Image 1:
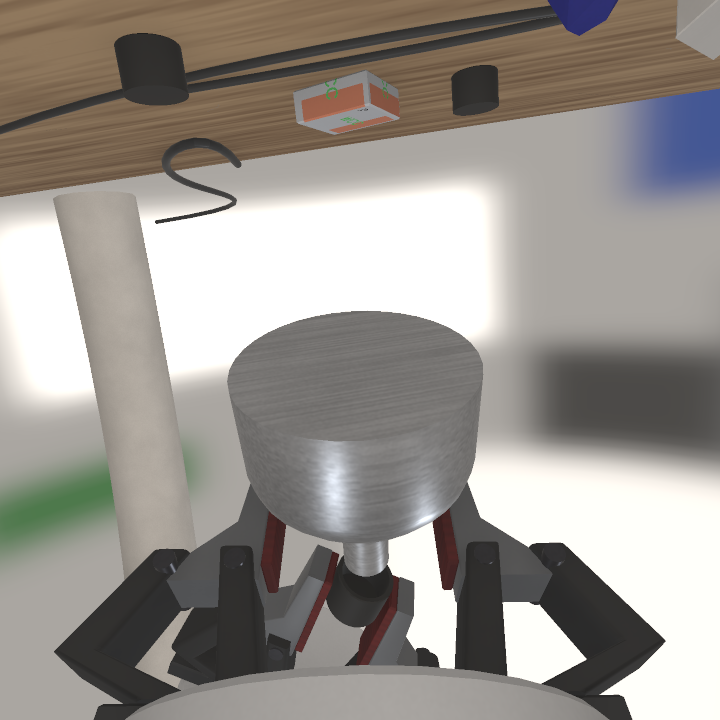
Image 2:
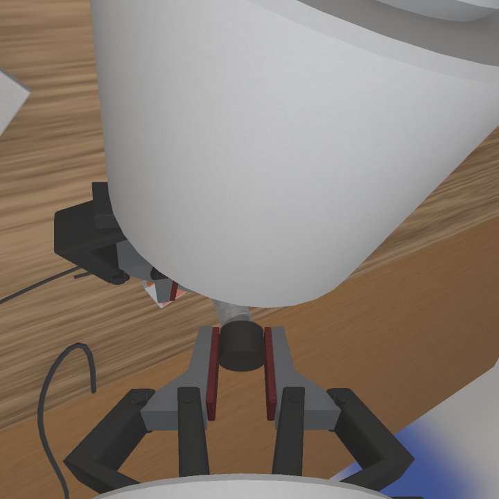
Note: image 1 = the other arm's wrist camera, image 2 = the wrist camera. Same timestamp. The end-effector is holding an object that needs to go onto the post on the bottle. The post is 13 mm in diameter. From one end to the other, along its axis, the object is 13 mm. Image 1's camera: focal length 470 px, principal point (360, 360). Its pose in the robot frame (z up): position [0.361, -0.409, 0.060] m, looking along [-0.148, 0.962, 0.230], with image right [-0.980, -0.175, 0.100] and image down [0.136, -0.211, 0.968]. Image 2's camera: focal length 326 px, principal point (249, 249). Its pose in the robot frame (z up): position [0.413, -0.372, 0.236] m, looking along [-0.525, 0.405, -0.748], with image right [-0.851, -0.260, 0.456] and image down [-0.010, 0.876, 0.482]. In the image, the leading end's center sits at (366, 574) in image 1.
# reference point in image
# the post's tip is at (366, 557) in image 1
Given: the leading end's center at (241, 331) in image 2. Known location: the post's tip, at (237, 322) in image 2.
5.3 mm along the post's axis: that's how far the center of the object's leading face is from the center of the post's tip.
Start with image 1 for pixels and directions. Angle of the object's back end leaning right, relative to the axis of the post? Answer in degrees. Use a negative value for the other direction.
-21
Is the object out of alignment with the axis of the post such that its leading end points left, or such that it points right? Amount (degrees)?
right, 21°
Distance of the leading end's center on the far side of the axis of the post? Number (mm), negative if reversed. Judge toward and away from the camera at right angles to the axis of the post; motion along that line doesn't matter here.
-1.7
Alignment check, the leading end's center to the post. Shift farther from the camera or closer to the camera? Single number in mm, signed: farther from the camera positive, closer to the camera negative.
1.7
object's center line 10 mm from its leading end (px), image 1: (355, 594)
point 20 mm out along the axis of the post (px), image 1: (369, 599)
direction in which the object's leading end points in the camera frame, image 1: [0.32, -0.82, -0.48]
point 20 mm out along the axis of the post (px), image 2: (255, 367)
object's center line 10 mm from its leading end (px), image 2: (241, 355)
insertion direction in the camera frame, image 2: [-0.36, -0.71, 0.60]
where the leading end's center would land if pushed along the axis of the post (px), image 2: (237, 320)
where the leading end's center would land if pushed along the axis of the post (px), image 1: (365, 562)
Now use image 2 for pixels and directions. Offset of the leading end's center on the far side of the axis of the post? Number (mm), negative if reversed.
-1.8
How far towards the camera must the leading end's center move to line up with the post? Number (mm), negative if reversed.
-1.8
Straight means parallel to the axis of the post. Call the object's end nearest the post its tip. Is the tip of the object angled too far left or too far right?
Too far right
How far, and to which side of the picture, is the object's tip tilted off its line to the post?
20° to the right
